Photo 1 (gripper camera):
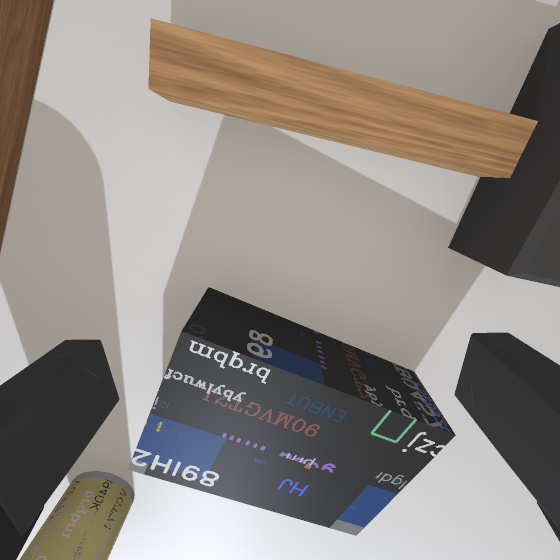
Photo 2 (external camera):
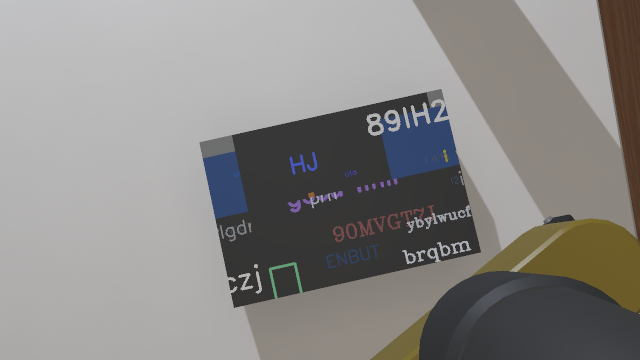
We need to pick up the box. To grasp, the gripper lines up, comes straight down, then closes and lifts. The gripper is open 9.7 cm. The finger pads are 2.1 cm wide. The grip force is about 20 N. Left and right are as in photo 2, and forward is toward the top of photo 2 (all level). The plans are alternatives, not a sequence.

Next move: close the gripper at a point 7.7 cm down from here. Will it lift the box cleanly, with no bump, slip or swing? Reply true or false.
false

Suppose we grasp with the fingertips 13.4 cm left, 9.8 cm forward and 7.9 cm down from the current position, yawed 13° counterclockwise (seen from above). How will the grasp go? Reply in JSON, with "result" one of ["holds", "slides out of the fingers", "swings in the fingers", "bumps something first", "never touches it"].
{"result": "slides out of the fingers"}

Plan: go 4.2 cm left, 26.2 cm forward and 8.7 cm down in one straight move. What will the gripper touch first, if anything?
The box

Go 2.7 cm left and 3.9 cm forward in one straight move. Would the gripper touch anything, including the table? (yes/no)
no
